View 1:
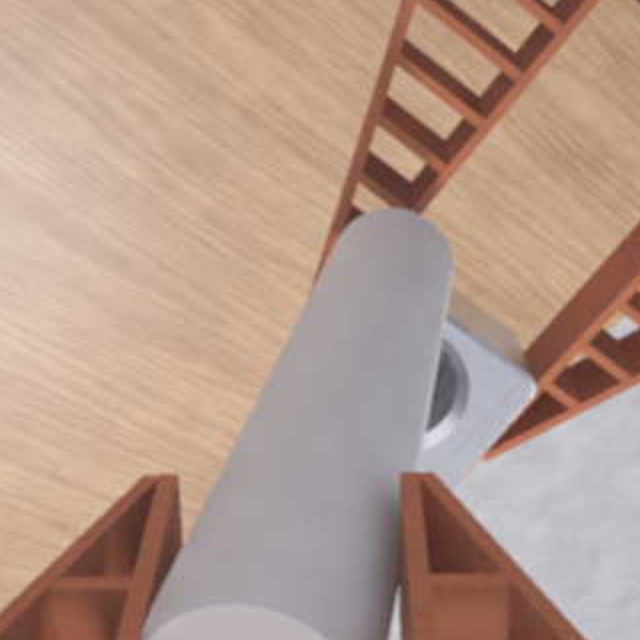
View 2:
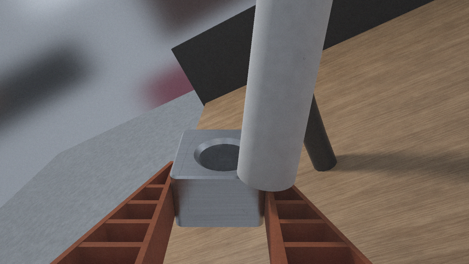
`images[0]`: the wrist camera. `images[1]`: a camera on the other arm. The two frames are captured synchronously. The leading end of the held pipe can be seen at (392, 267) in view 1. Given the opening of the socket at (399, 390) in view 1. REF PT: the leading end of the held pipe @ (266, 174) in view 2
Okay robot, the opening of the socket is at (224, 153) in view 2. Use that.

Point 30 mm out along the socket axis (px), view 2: (223, 83)
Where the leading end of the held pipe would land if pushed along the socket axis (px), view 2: (265, 179)
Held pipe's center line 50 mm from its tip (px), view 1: (357, 371)

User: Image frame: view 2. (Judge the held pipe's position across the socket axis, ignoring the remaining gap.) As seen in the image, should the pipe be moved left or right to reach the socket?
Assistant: Left

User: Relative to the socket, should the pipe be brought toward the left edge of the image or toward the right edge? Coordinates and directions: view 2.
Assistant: It should be brought toward the left edge.
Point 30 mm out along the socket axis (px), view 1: (406, 459)
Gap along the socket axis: 2.4 mm

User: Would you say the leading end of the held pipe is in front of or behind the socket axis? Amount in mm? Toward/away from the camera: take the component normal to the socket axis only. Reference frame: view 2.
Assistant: In front, 16.9 mm
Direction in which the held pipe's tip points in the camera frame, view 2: [-0.09, 0.91, 0.41]

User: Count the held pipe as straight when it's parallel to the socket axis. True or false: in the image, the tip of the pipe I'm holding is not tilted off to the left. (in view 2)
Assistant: False
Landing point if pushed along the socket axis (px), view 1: (392, 263)
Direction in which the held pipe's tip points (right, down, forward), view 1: [0.13, -0.34, 0.93]
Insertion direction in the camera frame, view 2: [0.00, 0.87, 0.49]

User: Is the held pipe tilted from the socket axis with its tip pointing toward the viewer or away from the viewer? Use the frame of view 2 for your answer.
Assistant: Toward
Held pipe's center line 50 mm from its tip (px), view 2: (289, 26)
